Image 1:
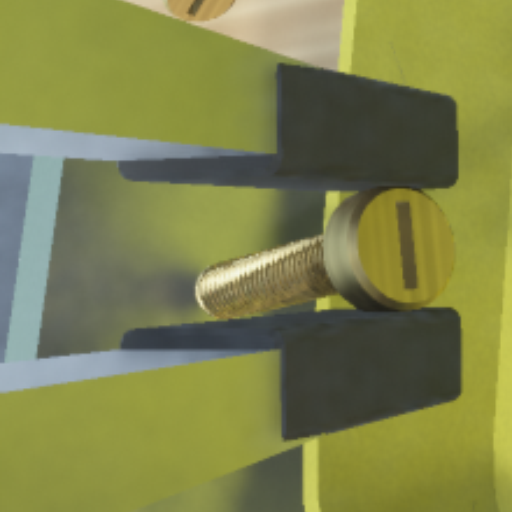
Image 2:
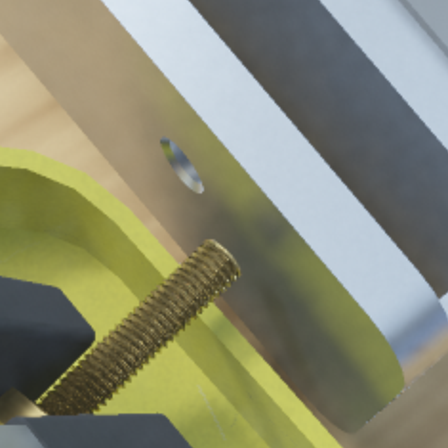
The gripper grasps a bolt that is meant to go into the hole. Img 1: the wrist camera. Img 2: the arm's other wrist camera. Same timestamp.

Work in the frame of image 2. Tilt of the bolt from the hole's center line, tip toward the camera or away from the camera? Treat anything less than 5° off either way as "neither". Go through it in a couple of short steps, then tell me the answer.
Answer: If it were straight, the bolt would be seen about 75° from end-on
It's seen about 74° from end-on
Its rear end leans 75 - 74 = 1° toward the camera, so its tip points away from the camera
So: neither

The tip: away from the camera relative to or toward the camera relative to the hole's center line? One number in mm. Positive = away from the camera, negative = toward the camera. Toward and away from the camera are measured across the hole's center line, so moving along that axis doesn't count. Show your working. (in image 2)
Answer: Image 2: tip at (224, 256), hole at (181, 165)
Image 1: tip at (221, 291), hole at (201, 409)
Let g be the gap along the axis, d the offset away from image 2's camera, and s the offset downward in image 2
s ≈ 11.5 mm
In image 2 it looks 2.2 mm out along the axis: 0.96 g + 0.27 d - 0.01 s = 2.2
In image 1 it looks 0.1 mm out along the axis: 0.46 g + 0.87 d + 0.19 s = 0.1
Solving: g = 3.6 mm, d = -4.3 mm
So: -4.3

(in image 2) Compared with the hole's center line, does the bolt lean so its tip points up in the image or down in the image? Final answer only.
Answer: Up
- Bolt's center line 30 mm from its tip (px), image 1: (393, 248)
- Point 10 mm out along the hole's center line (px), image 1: (250, 414)
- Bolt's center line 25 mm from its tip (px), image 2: (68, 406)
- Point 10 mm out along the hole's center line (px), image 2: (114, 212)
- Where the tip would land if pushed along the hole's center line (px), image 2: (247, 239)
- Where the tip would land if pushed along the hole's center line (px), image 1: (204, 291)
